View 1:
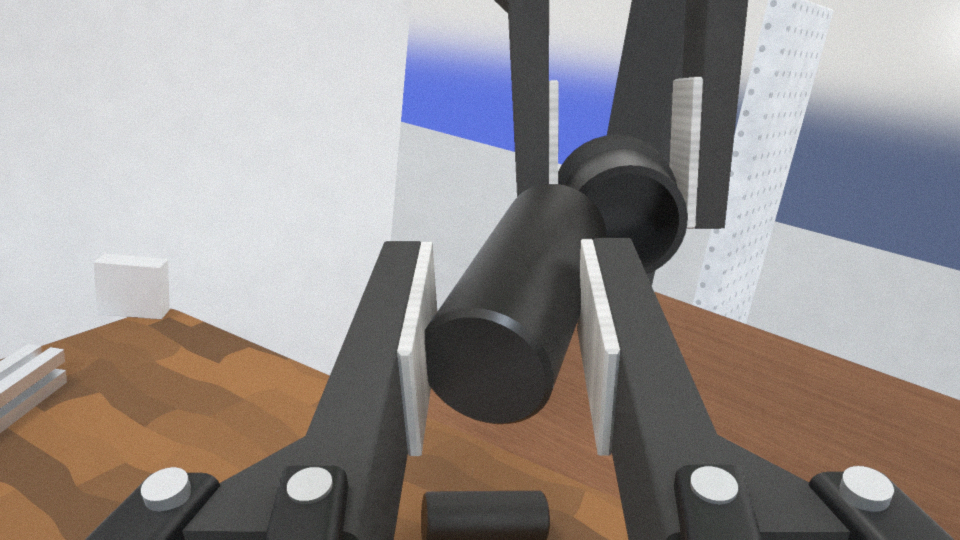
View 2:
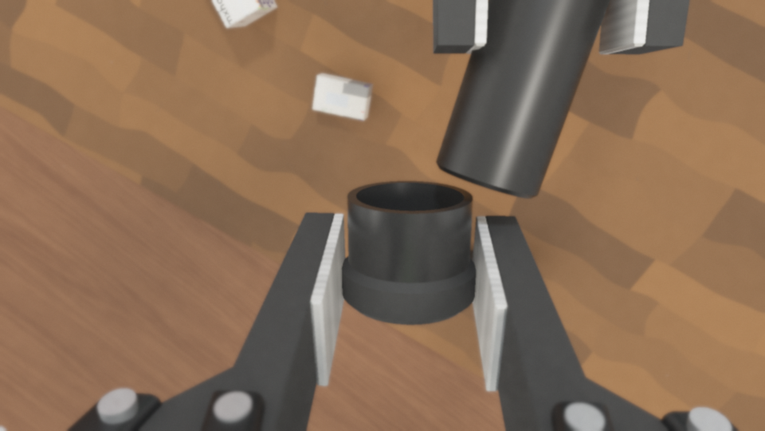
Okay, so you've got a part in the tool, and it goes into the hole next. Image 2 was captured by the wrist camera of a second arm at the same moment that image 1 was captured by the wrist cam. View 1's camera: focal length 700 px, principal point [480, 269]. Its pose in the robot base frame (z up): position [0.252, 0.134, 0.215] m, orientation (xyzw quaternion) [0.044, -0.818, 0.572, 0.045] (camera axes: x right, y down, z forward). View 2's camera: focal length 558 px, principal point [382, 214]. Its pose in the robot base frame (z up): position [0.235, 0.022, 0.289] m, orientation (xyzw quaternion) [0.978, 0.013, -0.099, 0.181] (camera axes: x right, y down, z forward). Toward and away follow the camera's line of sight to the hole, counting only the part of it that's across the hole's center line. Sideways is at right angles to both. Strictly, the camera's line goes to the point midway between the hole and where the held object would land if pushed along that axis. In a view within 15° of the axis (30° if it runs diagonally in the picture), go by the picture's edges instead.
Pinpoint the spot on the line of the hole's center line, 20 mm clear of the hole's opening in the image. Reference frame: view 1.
[642, 259]

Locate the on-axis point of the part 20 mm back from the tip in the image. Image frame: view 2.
[516, 90]

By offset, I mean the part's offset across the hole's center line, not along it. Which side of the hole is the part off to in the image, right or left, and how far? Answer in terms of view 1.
Left, 15.0 mm

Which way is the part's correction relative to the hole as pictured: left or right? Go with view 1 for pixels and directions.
Right

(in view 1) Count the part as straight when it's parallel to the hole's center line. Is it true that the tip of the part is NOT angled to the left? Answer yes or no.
yes

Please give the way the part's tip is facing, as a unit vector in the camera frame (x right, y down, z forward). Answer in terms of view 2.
[-0.29, 0.93, 0.21]

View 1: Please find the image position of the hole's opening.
[626, 224]

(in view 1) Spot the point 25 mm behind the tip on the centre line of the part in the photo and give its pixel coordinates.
[526, 285]

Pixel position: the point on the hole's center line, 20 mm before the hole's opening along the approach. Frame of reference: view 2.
[411, 101]

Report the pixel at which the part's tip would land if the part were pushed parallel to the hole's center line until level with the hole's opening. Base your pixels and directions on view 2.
[483, 196]

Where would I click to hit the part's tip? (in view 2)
[484, 182]

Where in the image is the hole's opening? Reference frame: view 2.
[409, 195]

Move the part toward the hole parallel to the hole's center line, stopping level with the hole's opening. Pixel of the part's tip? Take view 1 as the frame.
[554, 224]

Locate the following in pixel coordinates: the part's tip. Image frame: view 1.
[555, 229]

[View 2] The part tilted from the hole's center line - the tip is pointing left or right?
left

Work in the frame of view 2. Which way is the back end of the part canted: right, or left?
It's canted right.
